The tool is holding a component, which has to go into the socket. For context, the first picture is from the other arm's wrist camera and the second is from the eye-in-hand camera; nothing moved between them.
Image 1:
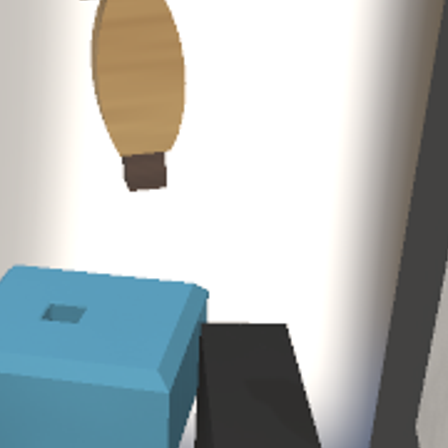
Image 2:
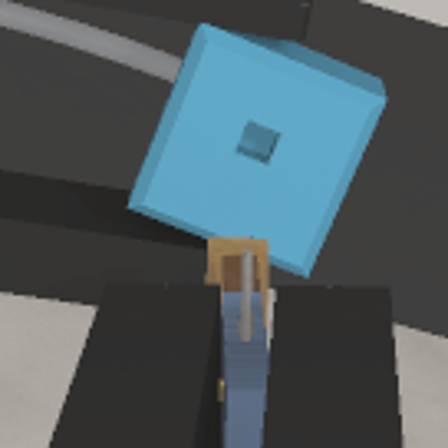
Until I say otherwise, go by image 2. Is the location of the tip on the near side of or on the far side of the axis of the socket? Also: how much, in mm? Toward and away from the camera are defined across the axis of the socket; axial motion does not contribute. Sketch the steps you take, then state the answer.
Image 2: tip at [235, 253], socket at [257, 143]
Image 1: tip at [145, 184], socket at [63, 312]
Let g be the gap along the axis, d the offset away from image 2's camera, and s the offset to the right in image 2
s ≈ -2.3 mm
In image 2 it looks 16.3 mm out along the axis: 0.27 g + 0.96 d + 0.02 s = 16.3
In image 1 it looks 17.0 mm out along the axis: 0.89 g + 0.01 d + 0.45 s = 17.0
Solving: g = 20.1 mm, d = 11.4 mm
Answer: Far side, 11.4 mm

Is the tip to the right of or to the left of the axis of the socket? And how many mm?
Left, 2.3 mm

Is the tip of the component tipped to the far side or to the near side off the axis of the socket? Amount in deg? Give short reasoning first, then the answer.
If it were straight, the component would be seen about 20° from end-on
It's seen about 16° from end-on
Its back end leans 20 - 16 = 4° to the near side, so its tip points to the far side
Answer: Far side, 4°

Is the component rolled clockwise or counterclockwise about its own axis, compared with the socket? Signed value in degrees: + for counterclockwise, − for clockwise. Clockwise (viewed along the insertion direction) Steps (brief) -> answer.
Across its tip, its midline runs from [217, 253] to [252, 253]
Matched to the socket, that would run from [218, 247] to [251, 259]
So it's rolled about 21° counterclockwise
Answer: +21

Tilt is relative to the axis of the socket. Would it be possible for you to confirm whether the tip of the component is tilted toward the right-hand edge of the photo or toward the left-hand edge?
It is tilted toward the left-hand edge.

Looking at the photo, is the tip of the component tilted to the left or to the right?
To the left.

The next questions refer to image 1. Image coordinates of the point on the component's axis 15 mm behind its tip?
[137, 73]

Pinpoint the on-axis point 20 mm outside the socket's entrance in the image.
[60, 180]

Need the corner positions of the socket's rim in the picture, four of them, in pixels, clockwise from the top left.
[51, 302], [86, 306], [76, 322], [40, 318]

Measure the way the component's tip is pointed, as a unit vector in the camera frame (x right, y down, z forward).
[0.07, 0.90, 0.43]

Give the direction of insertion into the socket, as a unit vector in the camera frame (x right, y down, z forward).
[-0.01, 0.89, 0.46]

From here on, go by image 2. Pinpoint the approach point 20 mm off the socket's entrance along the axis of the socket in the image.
[256, 180]

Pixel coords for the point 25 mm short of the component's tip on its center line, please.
[238, 305]

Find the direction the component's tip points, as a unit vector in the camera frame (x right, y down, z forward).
[-0.09, -0.30, 0.95]

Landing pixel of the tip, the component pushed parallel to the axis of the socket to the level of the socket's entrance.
[238, 210]

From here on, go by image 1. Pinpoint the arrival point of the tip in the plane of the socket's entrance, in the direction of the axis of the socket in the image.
[143, 316]
